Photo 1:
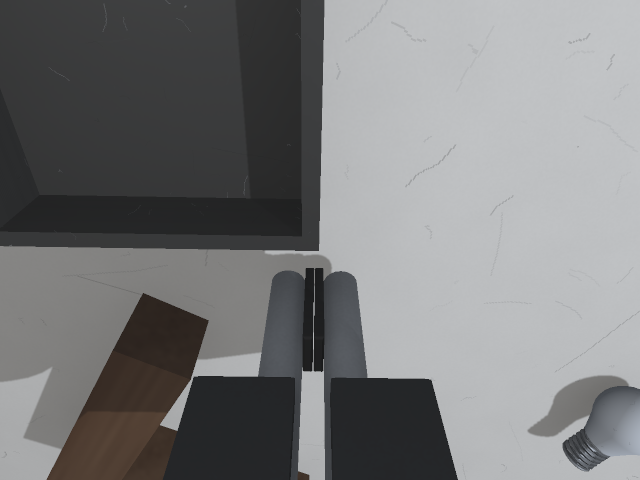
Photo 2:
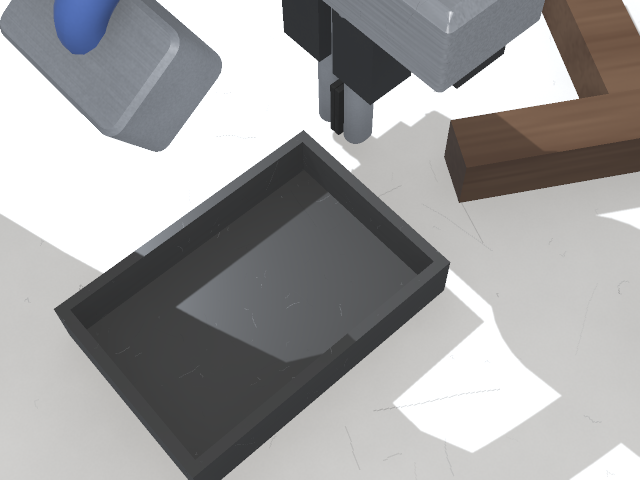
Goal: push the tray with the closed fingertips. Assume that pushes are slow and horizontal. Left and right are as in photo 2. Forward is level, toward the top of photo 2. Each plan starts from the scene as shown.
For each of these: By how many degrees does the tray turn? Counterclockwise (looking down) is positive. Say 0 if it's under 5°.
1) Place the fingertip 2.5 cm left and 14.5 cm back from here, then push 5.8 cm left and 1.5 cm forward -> -29
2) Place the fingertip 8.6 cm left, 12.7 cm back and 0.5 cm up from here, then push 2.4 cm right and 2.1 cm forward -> 0
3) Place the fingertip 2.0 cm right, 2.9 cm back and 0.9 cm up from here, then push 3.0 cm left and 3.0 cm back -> 0
